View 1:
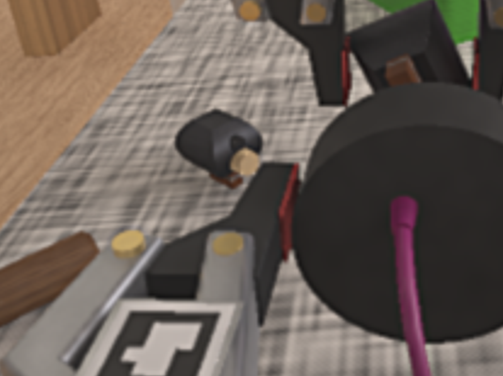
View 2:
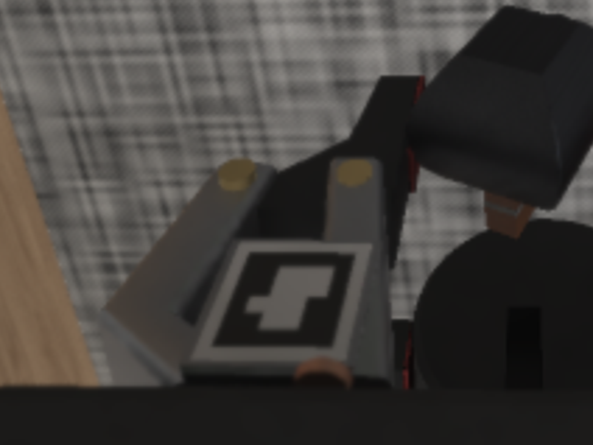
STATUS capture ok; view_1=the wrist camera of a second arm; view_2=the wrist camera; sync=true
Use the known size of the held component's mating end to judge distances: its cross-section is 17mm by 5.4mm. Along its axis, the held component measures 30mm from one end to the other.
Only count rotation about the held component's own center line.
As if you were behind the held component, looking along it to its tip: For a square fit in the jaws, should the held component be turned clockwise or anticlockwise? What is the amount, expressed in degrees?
anticlockwise, 24°

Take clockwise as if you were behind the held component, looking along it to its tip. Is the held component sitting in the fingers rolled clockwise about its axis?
yes

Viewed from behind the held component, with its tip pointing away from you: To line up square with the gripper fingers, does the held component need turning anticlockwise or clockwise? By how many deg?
anticlockwise, 24°

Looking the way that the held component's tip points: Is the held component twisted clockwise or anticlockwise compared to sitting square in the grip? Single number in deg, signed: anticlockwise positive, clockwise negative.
-24
